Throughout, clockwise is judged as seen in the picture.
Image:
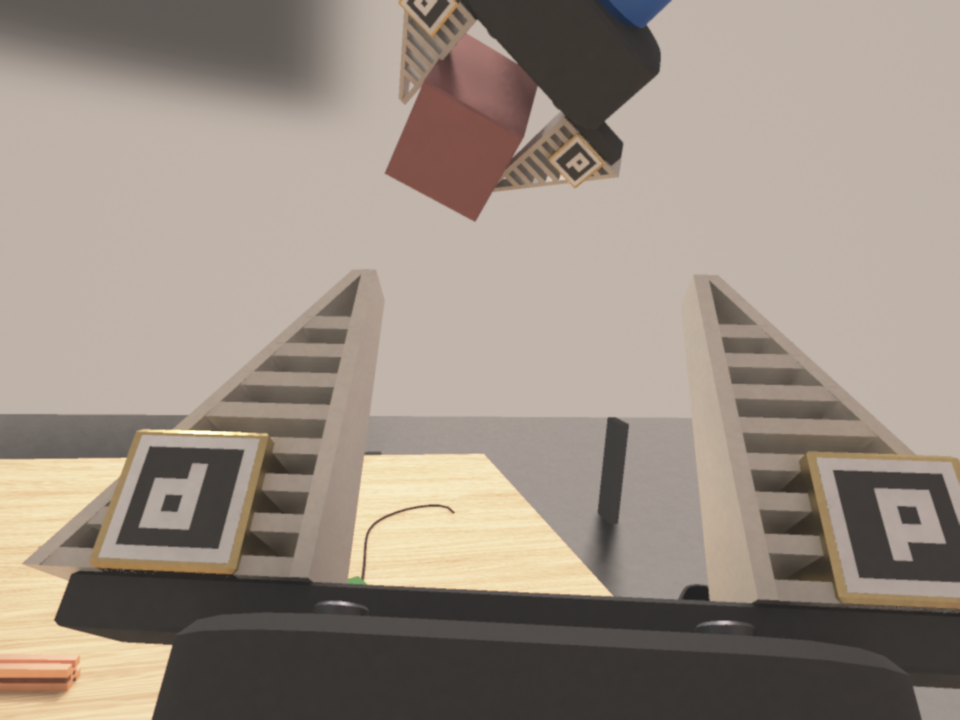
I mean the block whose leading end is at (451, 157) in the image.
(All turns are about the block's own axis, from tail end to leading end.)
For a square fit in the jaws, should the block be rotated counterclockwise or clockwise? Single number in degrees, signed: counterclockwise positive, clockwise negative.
-16
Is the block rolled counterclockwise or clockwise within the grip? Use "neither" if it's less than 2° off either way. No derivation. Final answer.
Counterclockwise
